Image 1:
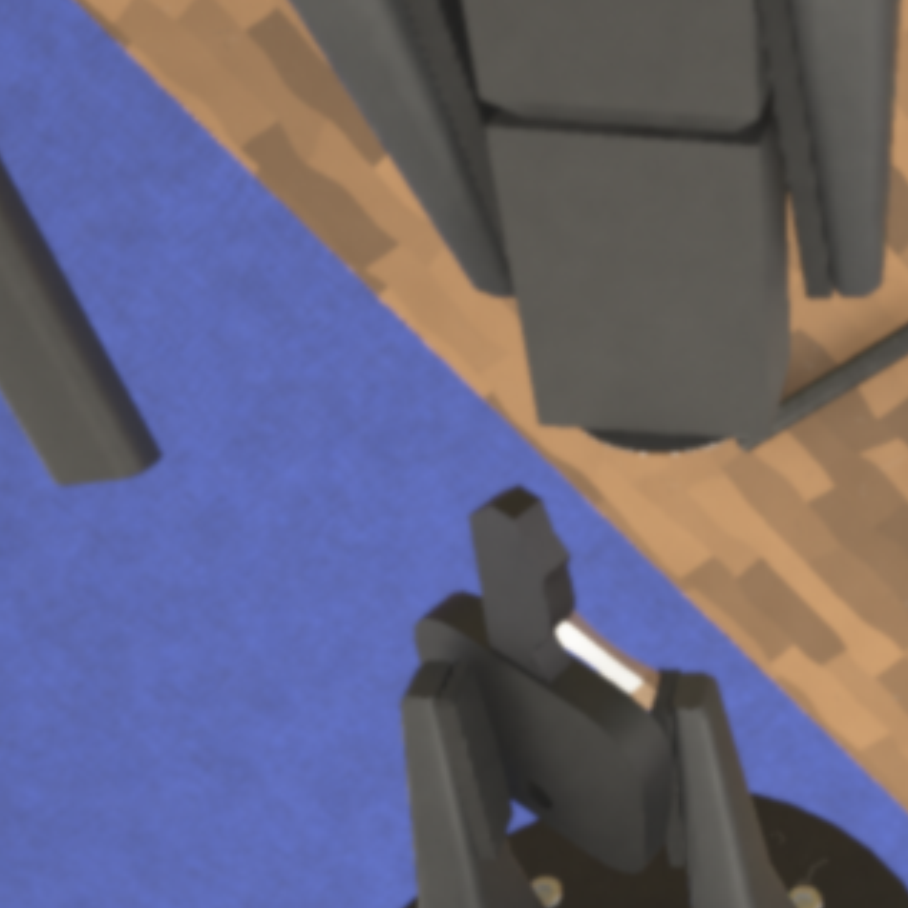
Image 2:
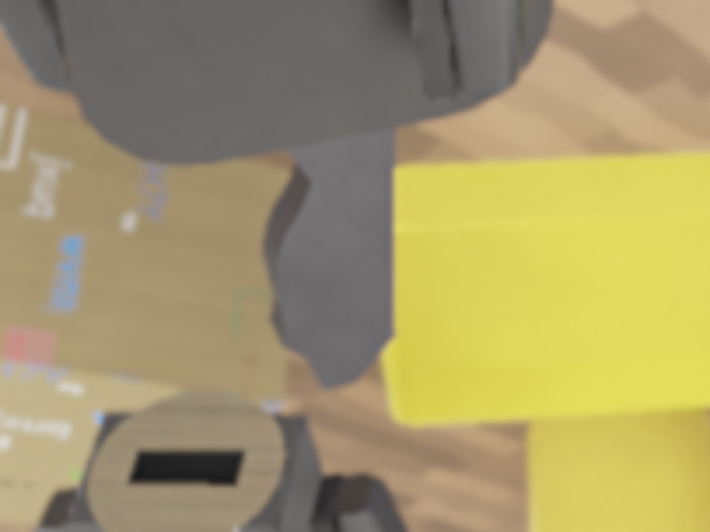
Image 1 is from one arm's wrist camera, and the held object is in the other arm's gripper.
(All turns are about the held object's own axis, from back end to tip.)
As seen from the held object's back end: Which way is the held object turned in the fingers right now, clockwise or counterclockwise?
counterclockwise

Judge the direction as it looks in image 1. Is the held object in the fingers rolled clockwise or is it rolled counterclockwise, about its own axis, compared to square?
clockwise

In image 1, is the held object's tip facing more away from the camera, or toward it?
toward

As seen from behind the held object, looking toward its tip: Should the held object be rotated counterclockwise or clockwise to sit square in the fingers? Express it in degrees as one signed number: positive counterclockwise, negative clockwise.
-29
